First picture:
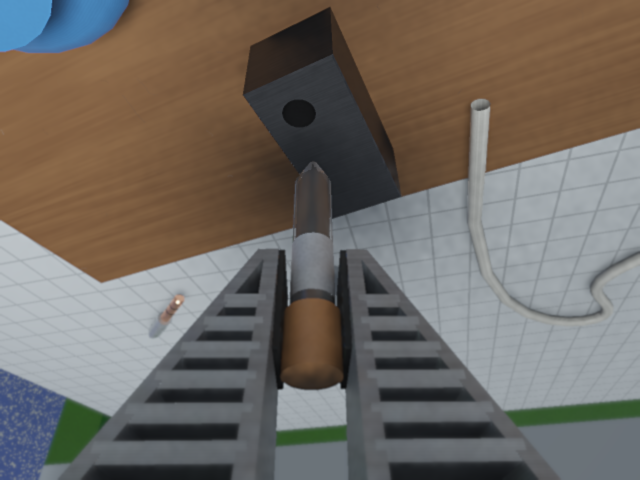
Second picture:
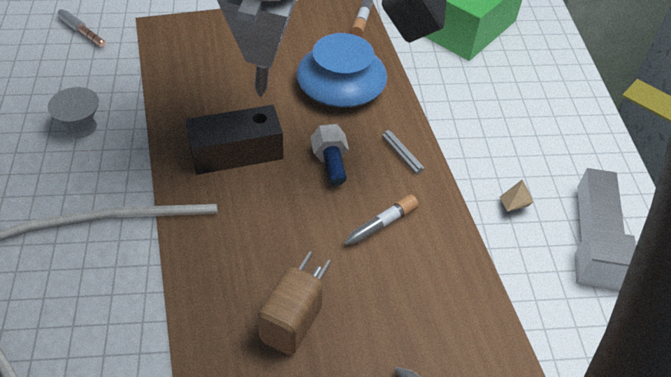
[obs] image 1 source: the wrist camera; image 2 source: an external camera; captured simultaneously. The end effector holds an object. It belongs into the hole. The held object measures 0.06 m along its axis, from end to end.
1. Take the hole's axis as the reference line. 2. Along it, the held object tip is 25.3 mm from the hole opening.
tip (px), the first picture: (313, 165)
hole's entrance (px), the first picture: (299, 113)
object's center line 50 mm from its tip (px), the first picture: (312, 328)
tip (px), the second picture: (260, 96)
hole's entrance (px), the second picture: (259, 118)
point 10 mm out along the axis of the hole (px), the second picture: (259, 108)
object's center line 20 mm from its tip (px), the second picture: (262, 74)
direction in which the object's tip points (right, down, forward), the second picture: [-0.14, 0.62, 0.77]
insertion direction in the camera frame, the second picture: [-0.05, 0.63, 0.77]
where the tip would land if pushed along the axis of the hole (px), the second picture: (261, 123)
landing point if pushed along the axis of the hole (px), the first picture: (312, 106)

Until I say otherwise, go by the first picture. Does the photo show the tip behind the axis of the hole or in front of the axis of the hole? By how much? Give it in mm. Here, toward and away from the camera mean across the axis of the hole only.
in front, 2.6 mm

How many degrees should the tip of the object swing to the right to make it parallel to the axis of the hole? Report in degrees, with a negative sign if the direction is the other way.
-0.5

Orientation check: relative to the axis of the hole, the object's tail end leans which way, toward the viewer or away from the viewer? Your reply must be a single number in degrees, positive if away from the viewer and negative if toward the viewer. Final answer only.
-5.6

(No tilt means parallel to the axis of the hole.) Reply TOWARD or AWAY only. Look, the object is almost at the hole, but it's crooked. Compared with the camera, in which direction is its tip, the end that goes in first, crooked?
AWAY

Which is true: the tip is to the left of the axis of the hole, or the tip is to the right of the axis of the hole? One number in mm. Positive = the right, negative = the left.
+4.2
